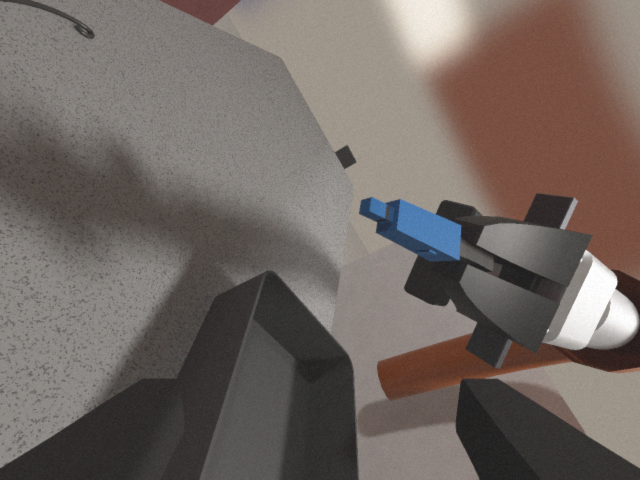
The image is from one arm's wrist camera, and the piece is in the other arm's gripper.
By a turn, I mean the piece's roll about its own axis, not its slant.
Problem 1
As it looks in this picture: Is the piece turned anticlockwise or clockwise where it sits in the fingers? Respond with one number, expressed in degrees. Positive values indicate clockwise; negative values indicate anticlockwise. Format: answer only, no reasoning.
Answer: -22
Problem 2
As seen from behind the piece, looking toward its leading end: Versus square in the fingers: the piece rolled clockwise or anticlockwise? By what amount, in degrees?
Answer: 22° clockwise
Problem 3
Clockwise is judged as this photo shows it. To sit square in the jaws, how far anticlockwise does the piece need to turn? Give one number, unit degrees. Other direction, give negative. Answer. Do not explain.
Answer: -22
